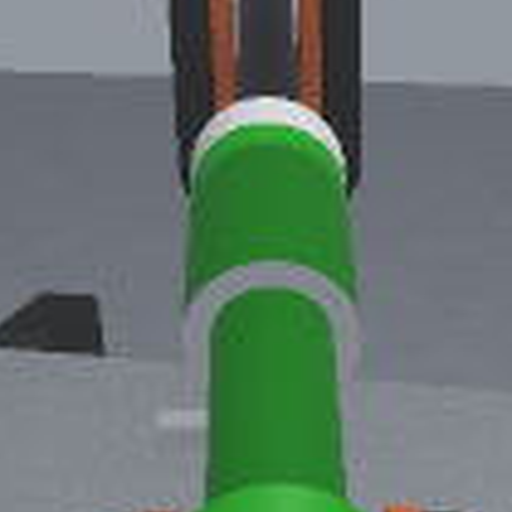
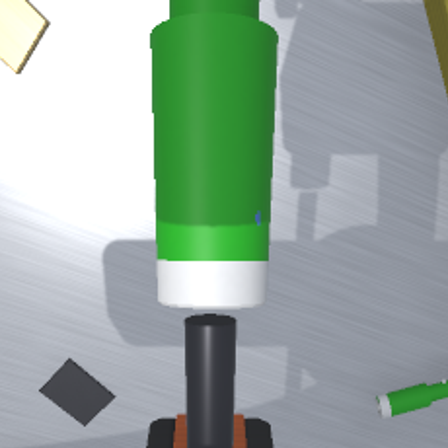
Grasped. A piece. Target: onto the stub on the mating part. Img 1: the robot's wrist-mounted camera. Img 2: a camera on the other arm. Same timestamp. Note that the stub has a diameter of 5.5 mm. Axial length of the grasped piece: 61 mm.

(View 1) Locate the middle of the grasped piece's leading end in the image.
(267, 169)
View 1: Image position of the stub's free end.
(270, 160)
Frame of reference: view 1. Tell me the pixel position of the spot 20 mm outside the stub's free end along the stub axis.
(273, 273)
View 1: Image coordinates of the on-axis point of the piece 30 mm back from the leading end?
(274, 415)
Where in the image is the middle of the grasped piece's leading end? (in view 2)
(212, 303)
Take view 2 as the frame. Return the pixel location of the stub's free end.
(210, 319)
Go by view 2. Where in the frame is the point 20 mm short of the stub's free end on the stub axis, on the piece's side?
(211, 87)
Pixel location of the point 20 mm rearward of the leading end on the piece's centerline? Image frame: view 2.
(214, 70)
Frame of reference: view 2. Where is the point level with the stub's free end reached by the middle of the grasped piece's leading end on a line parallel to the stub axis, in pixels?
(212, 319)
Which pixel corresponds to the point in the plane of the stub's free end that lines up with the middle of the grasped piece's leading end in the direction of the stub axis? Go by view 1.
(267, 161)
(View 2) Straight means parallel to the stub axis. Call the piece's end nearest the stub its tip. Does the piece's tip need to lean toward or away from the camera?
It needs to lean away from the camera.
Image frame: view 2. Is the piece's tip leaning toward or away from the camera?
It's leaning toward the camera.
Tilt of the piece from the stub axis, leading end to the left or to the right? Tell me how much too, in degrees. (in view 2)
0°
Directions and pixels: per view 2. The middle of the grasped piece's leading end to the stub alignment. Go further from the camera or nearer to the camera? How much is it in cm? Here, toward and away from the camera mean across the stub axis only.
nearer, 0.01 cm
